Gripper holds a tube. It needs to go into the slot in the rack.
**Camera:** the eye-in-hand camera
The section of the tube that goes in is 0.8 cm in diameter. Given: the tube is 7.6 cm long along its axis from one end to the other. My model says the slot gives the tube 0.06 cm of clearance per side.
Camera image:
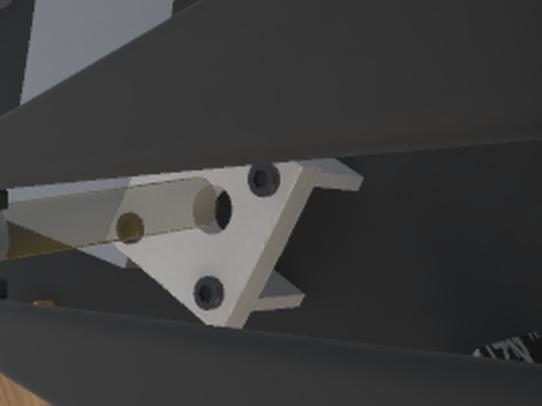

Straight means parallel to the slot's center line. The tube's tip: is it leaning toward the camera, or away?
toward
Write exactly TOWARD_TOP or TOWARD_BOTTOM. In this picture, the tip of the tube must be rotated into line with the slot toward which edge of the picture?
TOWARD_BOTTOM
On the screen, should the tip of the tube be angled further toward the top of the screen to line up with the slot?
No
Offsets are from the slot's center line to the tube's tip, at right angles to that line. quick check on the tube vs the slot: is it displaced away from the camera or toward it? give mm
toward the camera, 11.5 mm
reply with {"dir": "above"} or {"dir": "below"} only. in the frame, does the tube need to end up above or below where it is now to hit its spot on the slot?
{"dir": "below"}
